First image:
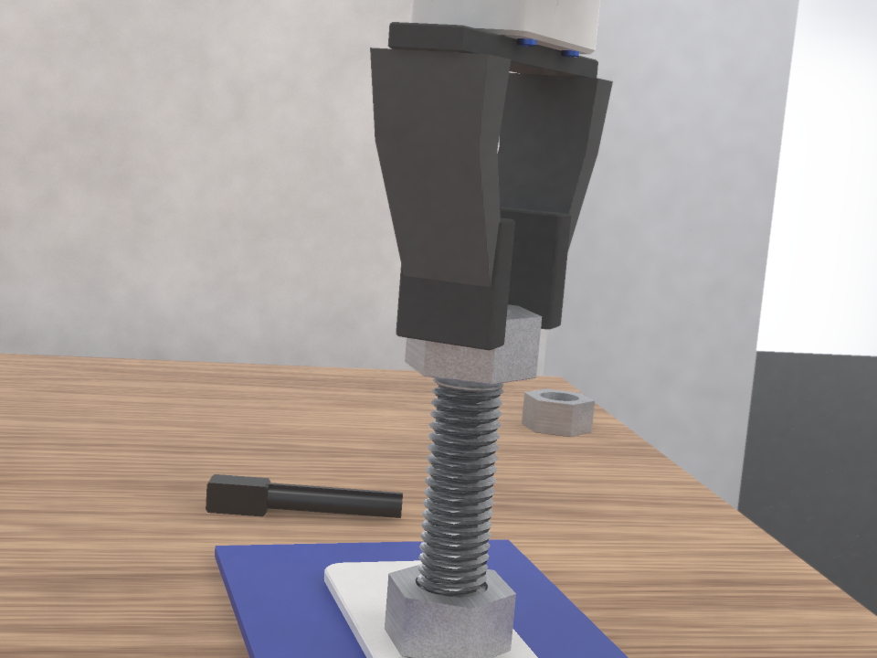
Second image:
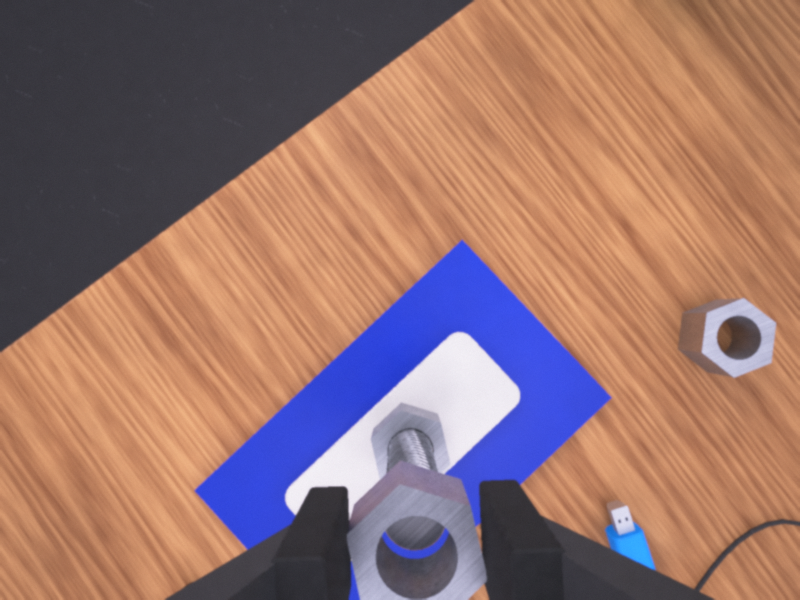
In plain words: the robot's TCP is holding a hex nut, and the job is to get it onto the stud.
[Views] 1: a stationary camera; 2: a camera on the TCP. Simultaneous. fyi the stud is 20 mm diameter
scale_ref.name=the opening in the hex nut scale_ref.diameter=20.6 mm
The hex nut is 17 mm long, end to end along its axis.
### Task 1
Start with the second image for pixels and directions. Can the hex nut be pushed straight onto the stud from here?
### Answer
Yes. It's lined up and straight, so slide it straight on.
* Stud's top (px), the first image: (468, 378)
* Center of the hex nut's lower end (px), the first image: (469, 370)
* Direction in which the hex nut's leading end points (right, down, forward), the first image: [-0.08, 0.98, 0.16]
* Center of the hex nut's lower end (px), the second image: (414, 522)
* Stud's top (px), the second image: (414, 518)
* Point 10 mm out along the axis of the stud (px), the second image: (415, 536)
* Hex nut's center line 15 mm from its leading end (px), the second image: (416, 552)
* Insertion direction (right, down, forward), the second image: [0.01, 0.03, 1.00]
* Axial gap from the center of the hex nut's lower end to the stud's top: 2.4 mm
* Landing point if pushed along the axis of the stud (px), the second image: (414, 518)
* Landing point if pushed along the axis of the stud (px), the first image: (468, 378)
